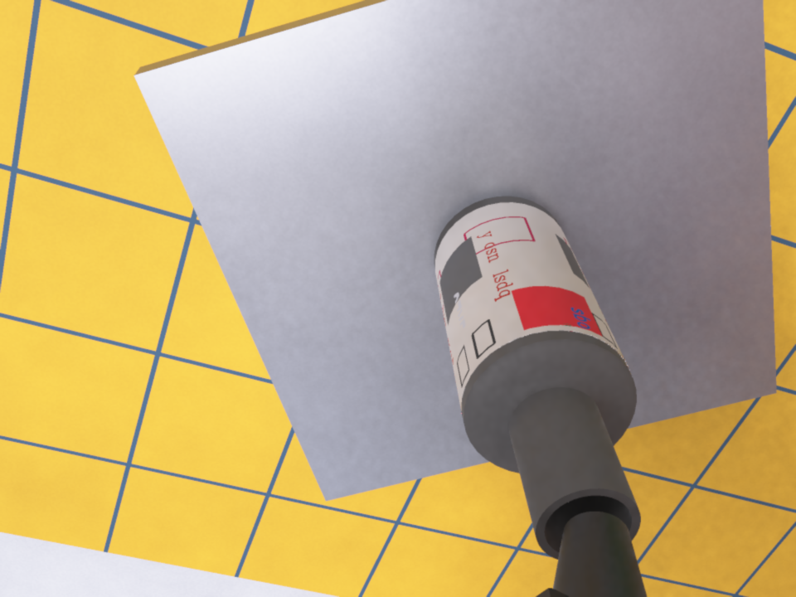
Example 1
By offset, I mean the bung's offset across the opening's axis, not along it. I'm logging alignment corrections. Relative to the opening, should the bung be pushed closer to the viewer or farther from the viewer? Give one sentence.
It should be pushed farther from the viewer.

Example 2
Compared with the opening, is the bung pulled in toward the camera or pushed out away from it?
Pulled in

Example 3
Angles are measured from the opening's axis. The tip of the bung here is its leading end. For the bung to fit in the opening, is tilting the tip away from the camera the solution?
No

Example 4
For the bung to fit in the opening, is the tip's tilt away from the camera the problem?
Yes

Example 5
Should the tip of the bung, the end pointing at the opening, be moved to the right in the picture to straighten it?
No

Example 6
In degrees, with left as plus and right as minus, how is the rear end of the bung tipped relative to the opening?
+12°
